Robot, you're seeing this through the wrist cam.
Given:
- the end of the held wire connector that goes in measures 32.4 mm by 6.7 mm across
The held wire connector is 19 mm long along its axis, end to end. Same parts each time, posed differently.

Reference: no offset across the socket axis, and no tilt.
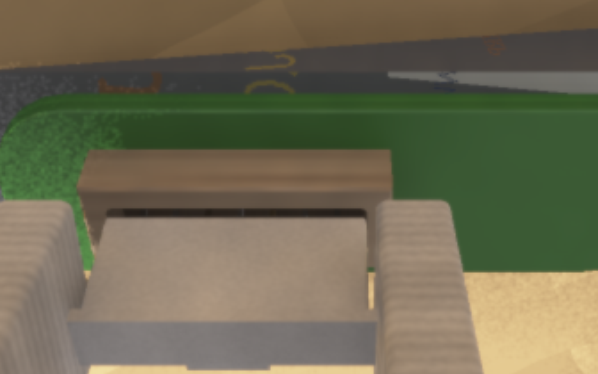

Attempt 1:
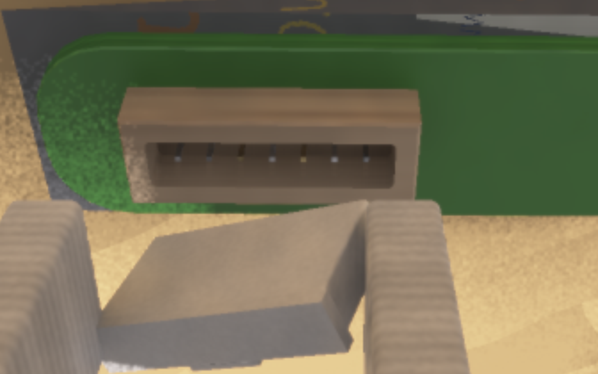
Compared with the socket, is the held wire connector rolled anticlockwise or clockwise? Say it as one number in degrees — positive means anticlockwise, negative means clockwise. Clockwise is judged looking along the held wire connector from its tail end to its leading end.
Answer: 25
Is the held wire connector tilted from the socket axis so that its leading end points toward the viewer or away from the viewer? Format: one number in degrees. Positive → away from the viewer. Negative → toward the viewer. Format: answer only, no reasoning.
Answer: -2
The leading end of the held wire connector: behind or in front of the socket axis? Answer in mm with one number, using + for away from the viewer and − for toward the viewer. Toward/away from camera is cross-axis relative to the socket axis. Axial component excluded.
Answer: 3
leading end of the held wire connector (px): (265, 239)
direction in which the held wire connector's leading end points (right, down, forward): [0.31, -0.67, 0.68]

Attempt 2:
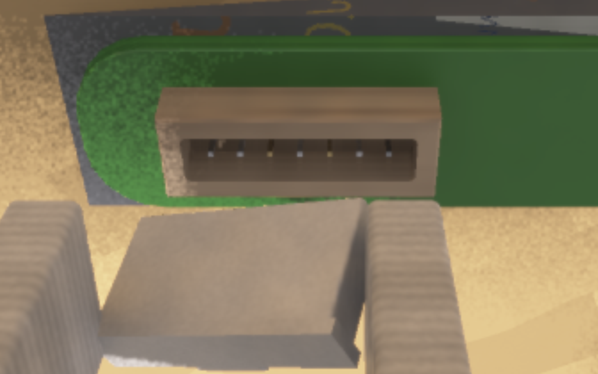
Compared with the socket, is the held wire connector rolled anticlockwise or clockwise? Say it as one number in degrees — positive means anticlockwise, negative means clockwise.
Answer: 22
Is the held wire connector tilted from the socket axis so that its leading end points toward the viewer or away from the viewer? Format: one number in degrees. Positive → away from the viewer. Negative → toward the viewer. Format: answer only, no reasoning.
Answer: -16
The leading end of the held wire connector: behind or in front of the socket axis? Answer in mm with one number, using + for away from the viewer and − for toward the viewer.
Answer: -2
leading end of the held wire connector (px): (256, 223)
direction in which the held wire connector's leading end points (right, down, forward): [0.23, -0.84, 0.49]

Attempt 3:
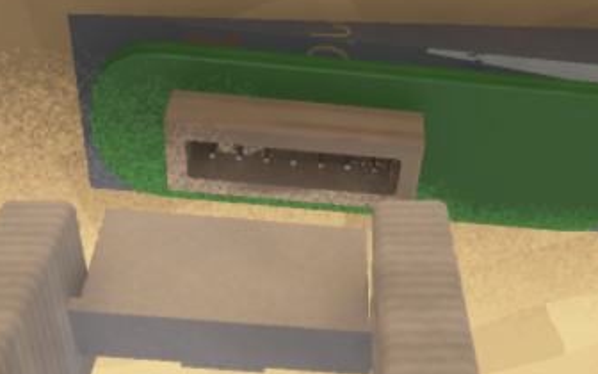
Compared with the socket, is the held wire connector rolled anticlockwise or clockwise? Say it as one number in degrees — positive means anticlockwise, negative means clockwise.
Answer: -1
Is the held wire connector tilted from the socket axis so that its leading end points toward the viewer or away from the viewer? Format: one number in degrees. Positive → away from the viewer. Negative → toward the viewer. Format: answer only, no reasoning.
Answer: 2
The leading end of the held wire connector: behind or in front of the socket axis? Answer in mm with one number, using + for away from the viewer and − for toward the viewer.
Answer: -8
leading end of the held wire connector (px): (236, 237)
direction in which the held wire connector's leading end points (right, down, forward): [0.00, -0.70, 0.71]

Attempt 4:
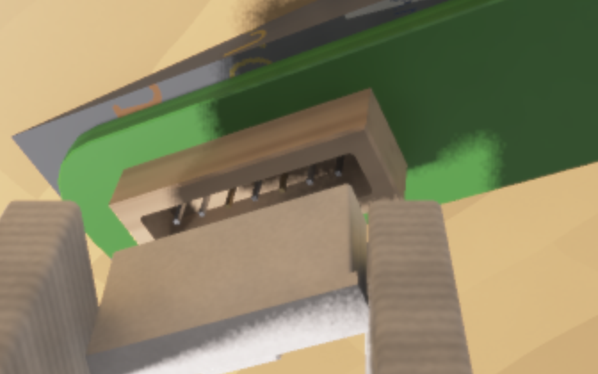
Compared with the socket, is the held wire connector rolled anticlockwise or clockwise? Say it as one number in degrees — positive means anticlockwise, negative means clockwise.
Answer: -4
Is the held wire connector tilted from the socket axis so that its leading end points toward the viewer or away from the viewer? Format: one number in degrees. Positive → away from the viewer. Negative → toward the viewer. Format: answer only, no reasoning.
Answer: 4
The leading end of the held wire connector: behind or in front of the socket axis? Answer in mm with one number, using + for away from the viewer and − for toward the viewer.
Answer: -2
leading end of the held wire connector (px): (237, 237)
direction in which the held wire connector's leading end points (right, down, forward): [0.00, -0.70, 0.71]

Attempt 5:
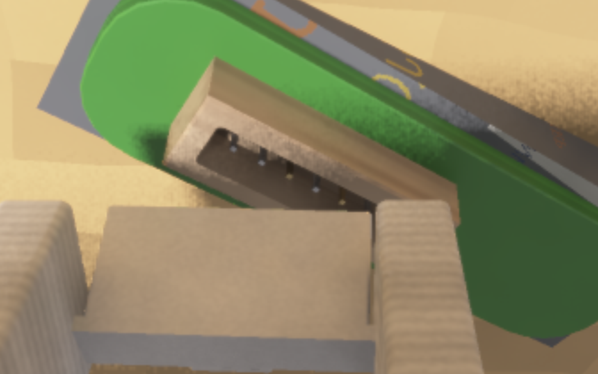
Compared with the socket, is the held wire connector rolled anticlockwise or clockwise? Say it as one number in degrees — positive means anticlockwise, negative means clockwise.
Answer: 33
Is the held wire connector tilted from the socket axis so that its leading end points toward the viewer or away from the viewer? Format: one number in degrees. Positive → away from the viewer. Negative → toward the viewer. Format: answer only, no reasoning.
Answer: -7
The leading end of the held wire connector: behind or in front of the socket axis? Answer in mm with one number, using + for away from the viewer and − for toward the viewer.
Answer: -2
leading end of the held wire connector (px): (242, 224)
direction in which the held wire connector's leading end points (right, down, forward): [0.04, -0.84, 0.54]

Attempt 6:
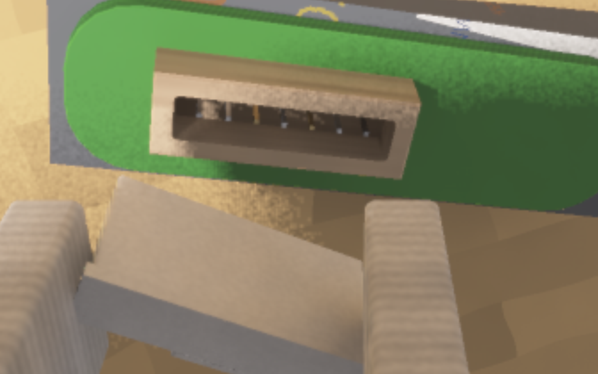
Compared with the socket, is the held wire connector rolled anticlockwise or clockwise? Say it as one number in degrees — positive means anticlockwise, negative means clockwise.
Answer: -15
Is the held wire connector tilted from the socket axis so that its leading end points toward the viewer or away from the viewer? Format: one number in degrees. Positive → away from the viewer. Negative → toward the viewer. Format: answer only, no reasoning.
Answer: -4
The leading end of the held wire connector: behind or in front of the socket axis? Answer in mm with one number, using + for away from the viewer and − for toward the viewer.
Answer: 0
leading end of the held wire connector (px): (237, 237)
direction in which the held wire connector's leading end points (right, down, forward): [0.00, -0.70, 0.71]

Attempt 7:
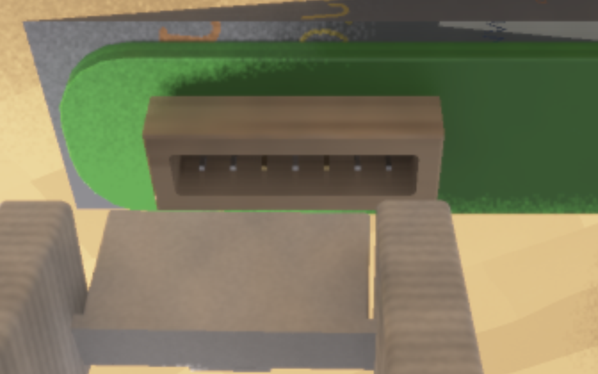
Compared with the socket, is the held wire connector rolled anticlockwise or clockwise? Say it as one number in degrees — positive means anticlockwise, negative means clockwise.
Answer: 1
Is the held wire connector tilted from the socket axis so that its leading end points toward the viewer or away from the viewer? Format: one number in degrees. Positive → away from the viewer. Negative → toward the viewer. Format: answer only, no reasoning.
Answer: -4
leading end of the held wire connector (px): (241, 228)
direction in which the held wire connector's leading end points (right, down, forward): [0.03, -0.79, 0.61]
